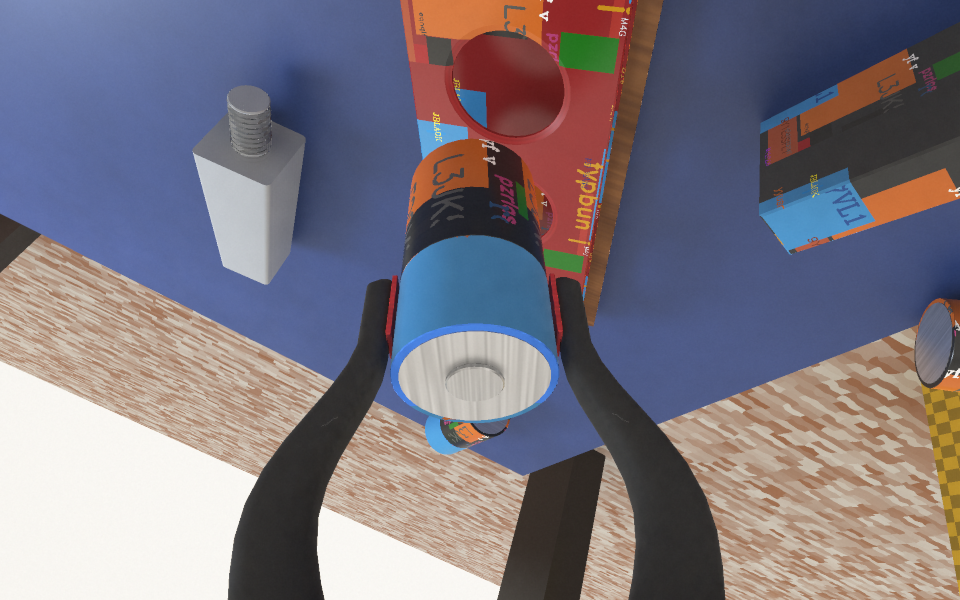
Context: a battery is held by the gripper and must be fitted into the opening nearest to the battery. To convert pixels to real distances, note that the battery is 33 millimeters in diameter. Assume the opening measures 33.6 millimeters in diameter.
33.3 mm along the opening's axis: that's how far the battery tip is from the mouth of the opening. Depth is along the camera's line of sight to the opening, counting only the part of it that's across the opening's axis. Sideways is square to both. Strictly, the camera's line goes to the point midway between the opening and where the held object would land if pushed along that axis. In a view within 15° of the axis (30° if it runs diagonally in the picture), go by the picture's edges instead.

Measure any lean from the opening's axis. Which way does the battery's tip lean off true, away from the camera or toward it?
Away
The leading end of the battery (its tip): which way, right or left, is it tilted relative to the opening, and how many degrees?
Left, 14.7°
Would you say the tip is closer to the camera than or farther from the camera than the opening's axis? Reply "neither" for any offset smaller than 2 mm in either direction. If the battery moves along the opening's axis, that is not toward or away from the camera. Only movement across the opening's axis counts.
farther
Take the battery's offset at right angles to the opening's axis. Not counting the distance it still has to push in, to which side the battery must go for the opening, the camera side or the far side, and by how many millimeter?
To the camera side, 9.6 mm.
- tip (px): (472, 192)
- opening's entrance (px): (506, 90)
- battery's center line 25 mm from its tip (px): (473, 255)
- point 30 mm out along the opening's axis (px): (474, 153)
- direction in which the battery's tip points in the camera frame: [-0.02, -0.73, 0.68]
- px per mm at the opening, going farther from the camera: 3.0
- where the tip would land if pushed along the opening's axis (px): (505, 120)
